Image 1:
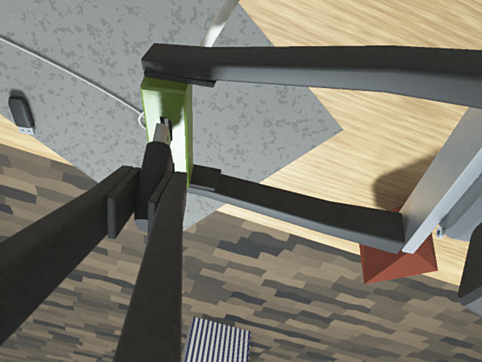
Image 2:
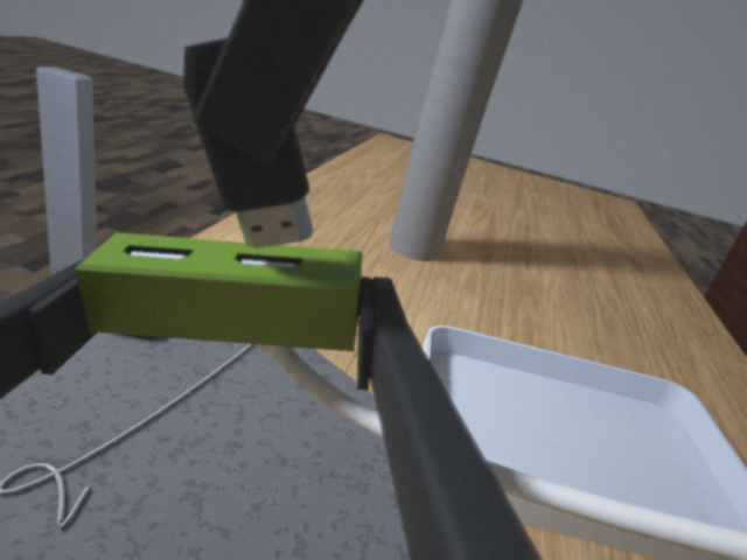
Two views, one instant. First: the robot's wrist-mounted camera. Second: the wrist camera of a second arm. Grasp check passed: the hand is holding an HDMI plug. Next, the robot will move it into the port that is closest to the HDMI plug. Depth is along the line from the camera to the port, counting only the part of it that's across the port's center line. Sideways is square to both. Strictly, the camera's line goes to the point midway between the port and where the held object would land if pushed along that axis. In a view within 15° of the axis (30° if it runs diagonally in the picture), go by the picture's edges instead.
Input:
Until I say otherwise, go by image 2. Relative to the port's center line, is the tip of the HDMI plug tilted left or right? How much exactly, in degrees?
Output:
13° right
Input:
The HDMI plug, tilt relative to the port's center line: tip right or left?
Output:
right
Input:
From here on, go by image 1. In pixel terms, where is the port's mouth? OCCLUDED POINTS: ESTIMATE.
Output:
[166, 130]
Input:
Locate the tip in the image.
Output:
[164, 133]
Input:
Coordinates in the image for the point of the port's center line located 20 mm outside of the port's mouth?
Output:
[155, 165]
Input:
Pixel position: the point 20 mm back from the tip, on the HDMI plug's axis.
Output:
[155, 178]
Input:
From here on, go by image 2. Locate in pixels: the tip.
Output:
[279, 240]
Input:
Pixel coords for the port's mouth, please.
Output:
[268, 260]
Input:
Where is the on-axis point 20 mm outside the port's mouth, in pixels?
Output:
[264, 168]
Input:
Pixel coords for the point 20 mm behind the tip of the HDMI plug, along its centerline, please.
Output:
[251, 145]
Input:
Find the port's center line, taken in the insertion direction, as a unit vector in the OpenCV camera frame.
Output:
[-0.06, 0.87, 0.48]
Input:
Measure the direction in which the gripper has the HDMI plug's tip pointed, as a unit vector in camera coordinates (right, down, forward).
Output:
[0.17, 0.86, 0.48]
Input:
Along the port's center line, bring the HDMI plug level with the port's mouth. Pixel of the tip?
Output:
[280, 261]
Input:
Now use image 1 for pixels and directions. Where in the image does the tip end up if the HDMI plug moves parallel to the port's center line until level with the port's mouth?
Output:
[166, 125]
